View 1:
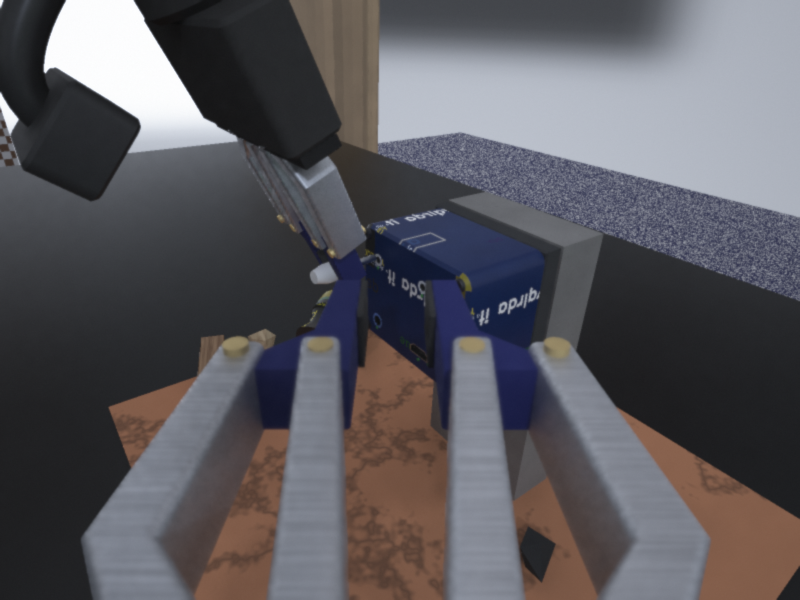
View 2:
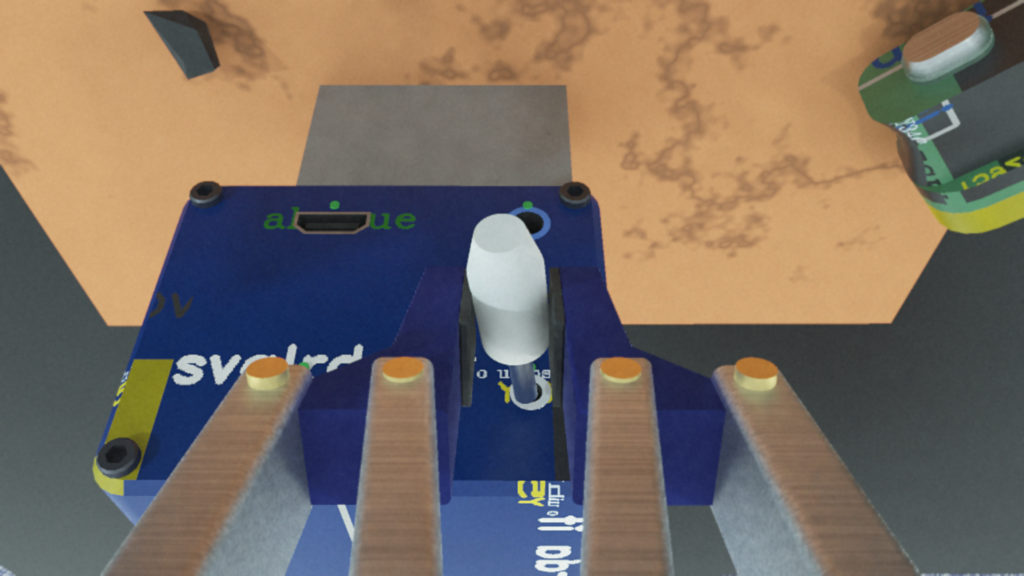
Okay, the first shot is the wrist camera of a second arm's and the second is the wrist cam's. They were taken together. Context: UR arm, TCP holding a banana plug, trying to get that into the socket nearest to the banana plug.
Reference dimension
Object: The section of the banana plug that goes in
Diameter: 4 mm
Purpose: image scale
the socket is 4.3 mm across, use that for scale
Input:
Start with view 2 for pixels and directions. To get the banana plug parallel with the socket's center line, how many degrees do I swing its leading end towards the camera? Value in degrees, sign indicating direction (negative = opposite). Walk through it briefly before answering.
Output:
Leading end at [526, 395]
30 mm back along its center line: [508, 287]
If it were straight, that would be at [529, 286]
The difference has a component of 1.0 px towards the camera
At about 5.44 px/mm, that's 1.0 / 5.44 = 0.2 mm
Its rear end leans asin(0.2 / 30) = 0° that way
So: 0
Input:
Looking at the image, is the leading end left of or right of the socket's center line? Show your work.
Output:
Leading end at [526, 395], socket at [530, 391]
Gap along the axis ≈ 3.0 mm
Pushed straight in, it lands at [525, 404]
Its miss has a component of 4.2 px left
Scale that way ≈ 5.69 px/mm
Offset = 4.2 / 5.69 = 0.7 mm
So: Left
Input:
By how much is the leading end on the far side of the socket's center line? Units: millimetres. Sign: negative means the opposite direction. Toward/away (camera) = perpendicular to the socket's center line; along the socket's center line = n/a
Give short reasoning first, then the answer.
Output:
View 2: leading end at [526, 395], socket at [530, 391]
View 1: leading end at [374, 257], socket at [378, 260]
Let g be the gap along the axis, d the offset away from view 2's camera, and s the offset to the right in view 2
s ≈ -0.7 mm
In view 2 it looks -0.7 mm out along the axis: 0.52 g + 0.85 d = -0.7
In view 1 it looks 1.5 mm out along the axis: 0.85 g + 0.27 d + 0.44 s = 1.5
Solving: g = 3.0 mm, d = -2.6 mm
So: -2.6
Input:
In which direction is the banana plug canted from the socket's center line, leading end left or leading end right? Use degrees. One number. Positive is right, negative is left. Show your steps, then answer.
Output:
Leading end at [526, 395]
30 mm back along its center line: [508, 287]
If it were straight, that would be at [529, 286]
The difference has a component of 20.4 px left
At about 6.97 px/mm, that's 20.4 / 6.97 = 2.9 mm
Its rear end leans asin(2.9 / 30) = 6° that way, so its leading end points right
So: 6
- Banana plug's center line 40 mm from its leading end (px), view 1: [316, 276]
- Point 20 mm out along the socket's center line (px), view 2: [532, 325]
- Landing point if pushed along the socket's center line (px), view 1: [379, 256]
